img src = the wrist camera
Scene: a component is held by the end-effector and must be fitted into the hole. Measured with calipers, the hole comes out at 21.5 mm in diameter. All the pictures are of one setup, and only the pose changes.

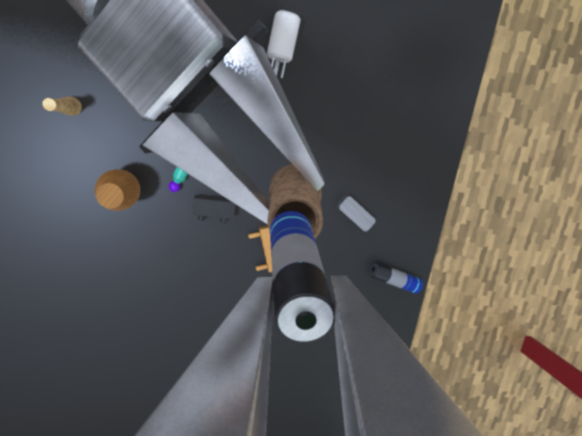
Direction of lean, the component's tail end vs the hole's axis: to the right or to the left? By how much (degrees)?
Right, 5°

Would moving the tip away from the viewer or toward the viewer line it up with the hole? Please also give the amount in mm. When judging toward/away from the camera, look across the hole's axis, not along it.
Toward, 1.7 mm

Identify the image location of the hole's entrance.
[295, 221]

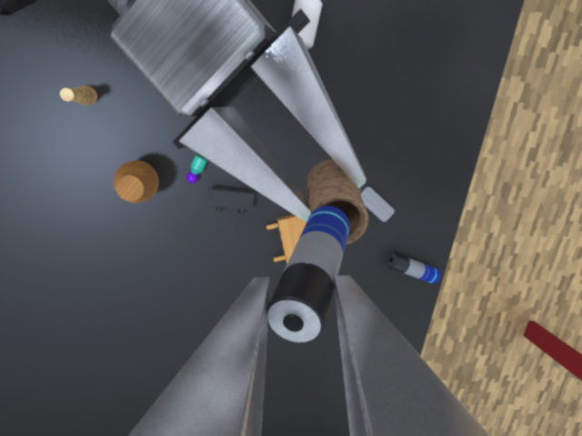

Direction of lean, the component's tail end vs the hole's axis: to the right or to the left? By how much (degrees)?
Left, 14°

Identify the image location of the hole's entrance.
[339, 221]

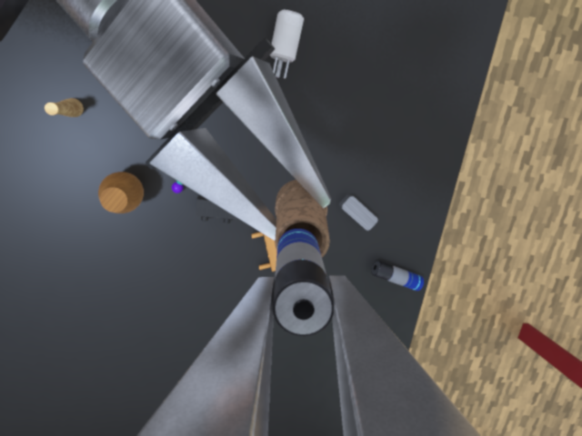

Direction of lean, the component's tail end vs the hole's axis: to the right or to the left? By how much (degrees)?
Right, 2°

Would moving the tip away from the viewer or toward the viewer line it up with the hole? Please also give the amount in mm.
Toward, 0.9 mm

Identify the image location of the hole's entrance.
[302, 242]

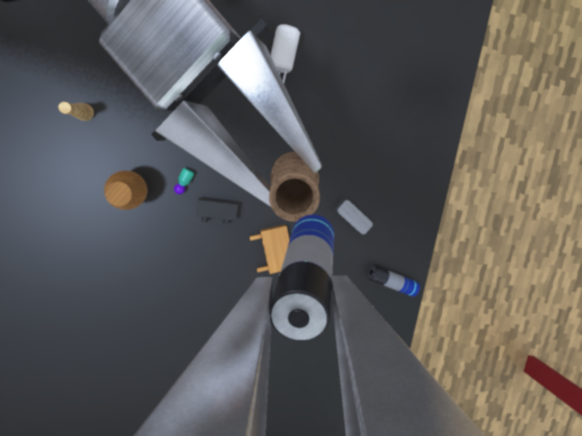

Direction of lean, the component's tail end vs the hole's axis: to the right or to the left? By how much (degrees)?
Left, 6°

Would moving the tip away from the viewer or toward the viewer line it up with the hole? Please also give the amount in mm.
Toward, 10.1 mm

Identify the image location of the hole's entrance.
[294, 197]

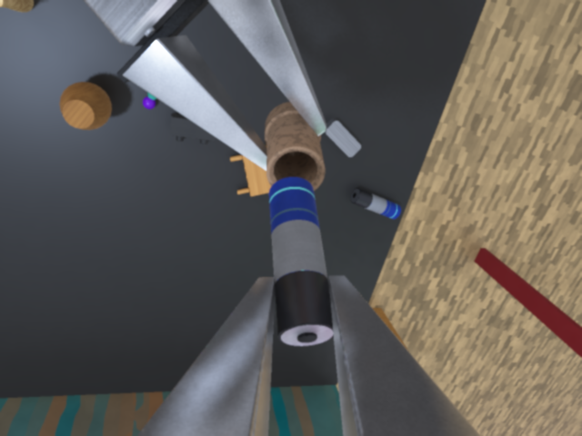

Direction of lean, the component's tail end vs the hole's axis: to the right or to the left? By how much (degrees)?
Right, 2°

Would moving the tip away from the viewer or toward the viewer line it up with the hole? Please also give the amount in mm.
Toward, 3.4 mm

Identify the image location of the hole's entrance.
[295, 172]

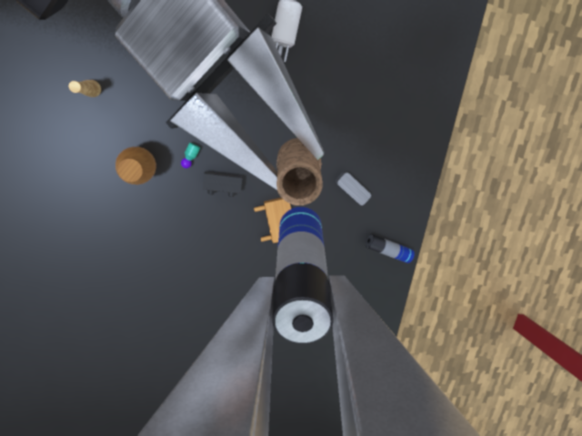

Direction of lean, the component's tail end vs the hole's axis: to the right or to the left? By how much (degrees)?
0°

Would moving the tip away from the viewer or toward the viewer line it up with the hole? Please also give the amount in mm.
0.0 mm

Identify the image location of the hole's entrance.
[299, 184]

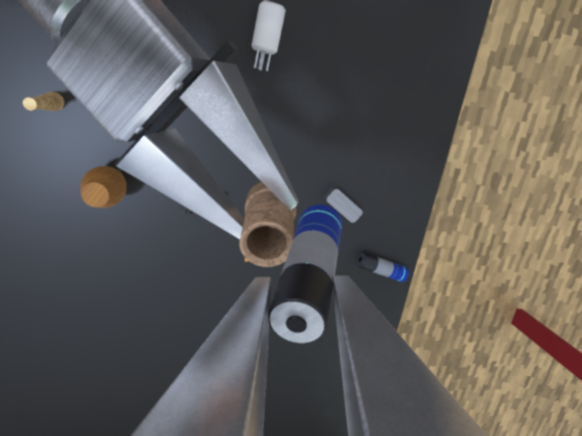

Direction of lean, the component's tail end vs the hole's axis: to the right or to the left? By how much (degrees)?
Left, 10°

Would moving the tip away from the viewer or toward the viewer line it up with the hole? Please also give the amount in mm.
Away, 16.5 mm

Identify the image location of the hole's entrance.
[266, 245]

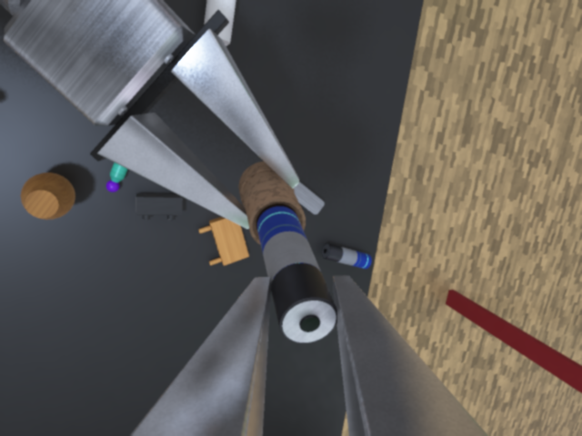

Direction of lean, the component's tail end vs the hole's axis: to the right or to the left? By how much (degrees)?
0°

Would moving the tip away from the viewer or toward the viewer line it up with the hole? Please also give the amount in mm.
0.0 mm

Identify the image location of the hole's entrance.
[277, 224]
